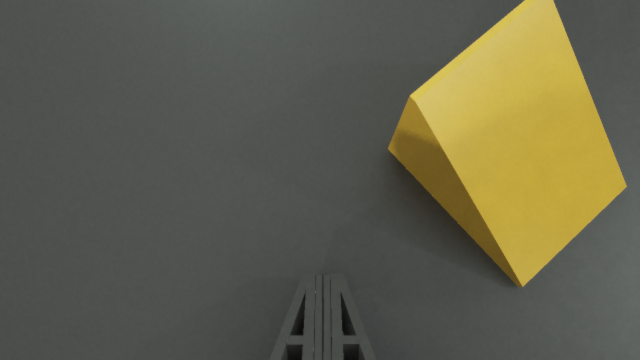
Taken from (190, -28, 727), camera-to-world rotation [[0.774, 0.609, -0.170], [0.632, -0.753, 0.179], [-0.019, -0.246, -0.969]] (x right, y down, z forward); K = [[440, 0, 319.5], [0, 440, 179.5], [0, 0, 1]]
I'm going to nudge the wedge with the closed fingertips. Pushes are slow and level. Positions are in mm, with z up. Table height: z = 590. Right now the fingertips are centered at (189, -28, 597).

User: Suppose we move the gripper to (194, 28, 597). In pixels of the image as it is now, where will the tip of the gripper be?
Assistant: (450, 155)

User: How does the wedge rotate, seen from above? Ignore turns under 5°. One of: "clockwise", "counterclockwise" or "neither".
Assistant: clockwise

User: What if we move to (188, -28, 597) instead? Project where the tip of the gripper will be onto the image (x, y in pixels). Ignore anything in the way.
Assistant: (321, 288)
